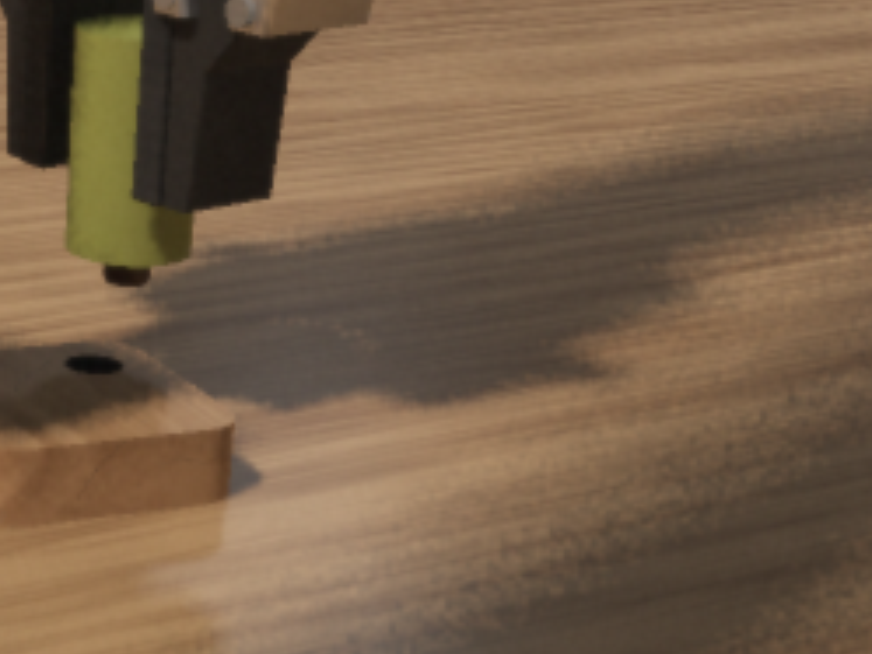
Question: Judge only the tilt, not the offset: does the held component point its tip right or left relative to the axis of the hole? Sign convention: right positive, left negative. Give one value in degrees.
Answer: 0
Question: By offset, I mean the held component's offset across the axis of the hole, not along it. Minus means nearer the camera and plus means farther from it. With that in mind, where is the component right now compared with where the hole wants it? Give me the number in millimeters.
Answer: +13 mm
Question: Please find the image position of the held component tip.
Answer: [126, 281]
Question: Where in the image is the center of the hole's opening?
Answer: [93, 364]
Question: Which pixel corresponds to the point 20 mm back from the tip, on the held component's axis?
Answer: [133, 156]
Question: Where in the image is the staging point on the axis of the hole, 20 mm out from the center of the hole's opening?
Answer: [101, 238]
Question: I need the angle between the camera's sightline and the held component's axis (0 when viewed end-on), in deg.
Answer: 74
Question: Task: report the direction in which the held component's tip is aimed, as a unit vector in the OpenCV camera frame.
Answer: [-0.06, 0.95, 0.31]
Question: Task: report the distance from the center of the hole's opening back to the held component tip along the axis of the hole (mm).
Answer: 10
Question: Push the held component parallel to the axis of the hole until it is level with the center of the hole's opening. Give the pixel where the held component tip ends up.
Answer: [122, 340]
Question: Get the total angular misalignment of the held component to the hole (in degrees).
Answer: 0
